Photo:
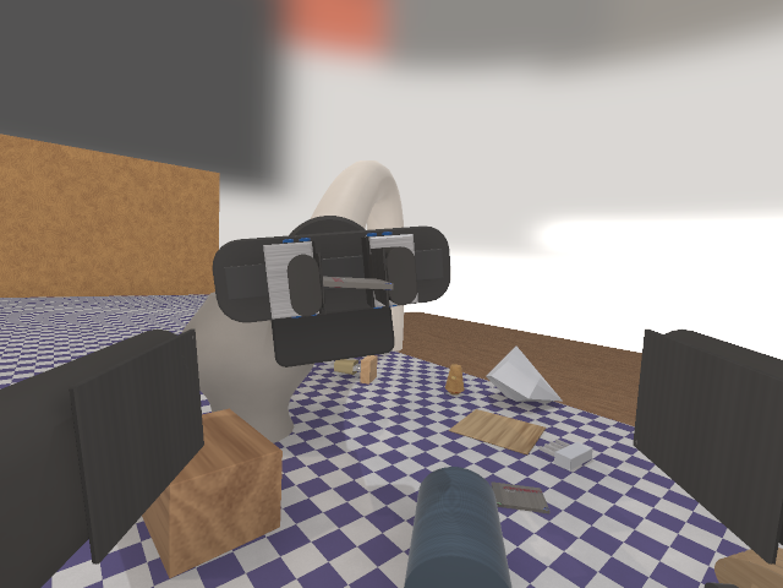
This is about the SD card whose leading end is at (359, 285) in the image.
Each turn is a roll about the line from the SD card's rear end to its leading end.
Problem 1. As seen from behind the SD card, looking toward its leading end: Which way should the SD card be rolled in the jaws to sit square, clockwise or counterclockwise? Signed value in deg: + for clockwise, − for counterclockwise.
8

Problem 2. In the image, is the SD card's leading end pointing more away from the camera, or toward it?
toward

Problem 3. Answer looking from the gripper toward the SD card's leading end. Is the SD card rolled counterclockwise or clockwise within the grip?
counterclockwise

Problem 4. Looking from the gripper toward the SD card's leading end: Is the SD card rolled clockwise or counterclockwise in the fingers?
counterclockwise

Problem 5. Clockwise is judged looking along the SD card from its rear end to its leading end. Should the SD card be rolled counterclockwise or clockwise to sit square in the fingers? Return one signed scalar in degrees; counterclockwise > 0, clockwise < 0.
-8
